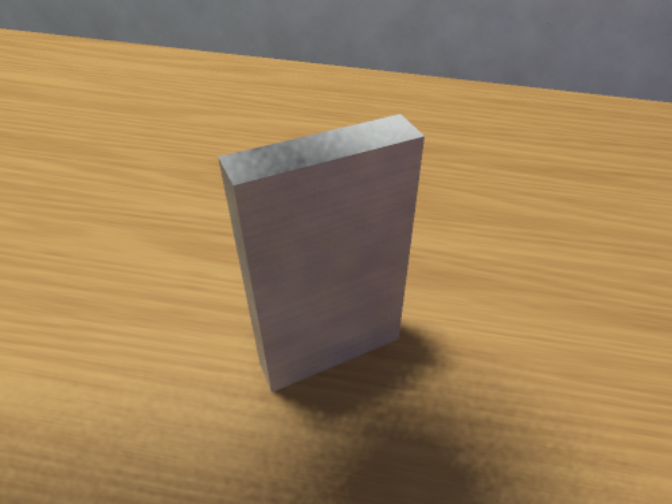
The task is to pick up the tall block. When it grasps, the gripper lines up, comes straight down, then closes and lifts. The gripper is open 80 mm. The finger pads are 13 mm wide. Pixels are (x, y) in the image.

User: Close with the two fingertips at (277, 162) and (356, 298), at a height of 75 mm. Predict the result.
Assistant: It's held firmly, and lifts cleanly.
